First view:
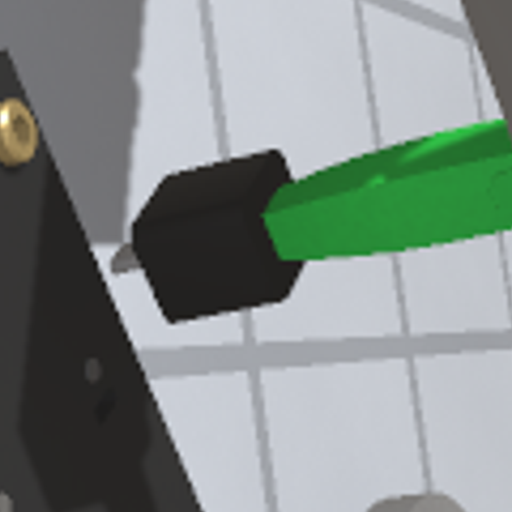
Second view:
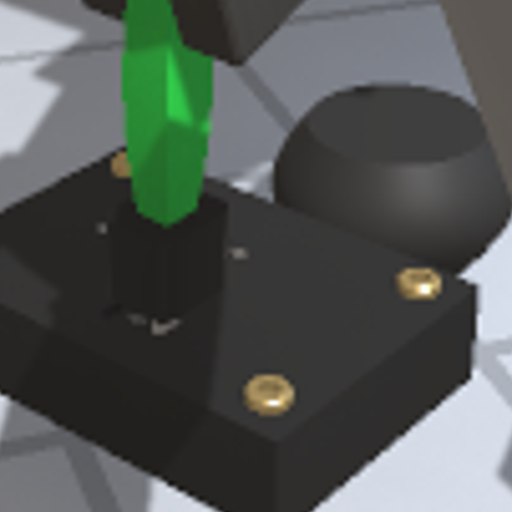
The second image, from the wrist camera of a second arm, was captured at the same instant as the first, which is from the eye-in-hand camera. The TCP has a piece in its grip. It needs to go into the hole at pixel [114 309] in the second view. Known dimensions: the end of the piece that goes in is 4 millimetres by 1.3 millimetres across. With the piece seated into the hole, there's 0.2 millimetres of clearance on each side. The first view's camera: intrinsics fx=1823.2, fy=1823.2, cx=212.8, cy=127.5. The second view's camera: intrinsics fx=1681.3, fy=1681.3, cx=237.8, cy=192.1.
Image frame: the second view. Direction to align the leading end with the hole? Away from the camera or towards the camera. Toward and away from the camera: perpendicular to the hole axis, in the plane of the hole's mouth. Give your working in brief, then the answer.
The second view: leading end at x=166, y=325, hole at x=114, y=309
The first view: leading end at x=118, y=259, hole at x=105, y=405
Let g be the gap along the axis, d the offset away from the second view's camera, and s the offset to the right in the second view
s ≈ 6.0 mm
In the second view it looks -2.1 mm out along the axis: 0.84 g + 0.55 d - 0.01 s = -2.1
In the first view it looks -12.1 mm across the axis (down is positive): 0.96 d - 0.29 s = -12.1
Solving: g = 4.6 mm, d = -10.8 mm
Answer: away
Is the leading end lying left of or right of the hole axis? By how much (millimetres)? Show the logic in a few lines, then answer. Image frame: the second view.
Leading end at x=166, y=325, hole at x=114, y=309
Gap along the axis ≈ 4.6 mm
Pushed straight in, it lands at x=167, y=359
Its miss has a component of 50.7 px right
Scale that way ≈ 8.45 px/mm
Offset = 50.7 / 8.45 = 6.0 mm
Answer: right, 6.0 mm
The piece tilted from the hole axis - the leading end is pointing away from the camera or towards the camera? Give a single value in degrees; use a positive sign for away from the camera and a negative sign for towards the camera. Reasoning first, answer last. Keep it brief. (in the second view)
If it were straight, the piece would be seen about 56° from end-on
It's seen about 54° from end-on
Its tail end leans 56 - 54 = 2° towards the camera, so its leading end points away from the camera
Answer: 2
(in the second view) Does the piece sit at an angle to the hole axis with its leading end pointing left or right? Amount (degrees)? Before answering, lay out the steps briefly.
Leading end at x=166, y=325
30 mm back along its center line: x=167, y=93
If it were straight, that would be at x=162, y=89
The difference has a component of 5.4 px right
At about 9.48 px/mm, that's 5.4 / 9.48 = 0.6 mm
Its tail end leans asin(0.6 / 30) = 1° that way, so its leading end points left
Answer: left, 1 deg
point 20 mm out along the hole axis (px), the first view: x=314, y=375
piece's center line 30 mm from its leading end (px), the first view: x=444, y=187
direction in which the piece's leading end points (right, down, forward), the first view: [-0.88, 0.22, 0.42]
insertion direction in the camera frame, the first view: [-0.89, 0.19, 0.42]
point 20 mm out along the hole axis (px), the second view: x=109, y=164
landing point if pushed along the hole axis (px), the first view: x=72, y=267
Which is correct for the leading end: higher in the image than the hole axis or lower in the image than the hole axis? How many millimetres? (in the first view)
higher, 12.2 mm
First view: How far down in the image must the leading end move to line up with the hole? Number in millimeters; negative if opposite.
12.2
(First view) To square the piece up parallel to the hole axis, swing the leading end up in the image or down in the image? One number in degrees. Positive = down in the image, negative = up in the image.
-2
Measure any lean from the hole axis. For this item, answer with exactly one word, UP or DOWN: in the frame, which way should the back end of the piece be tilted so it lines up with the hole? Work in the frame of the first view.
DOWN
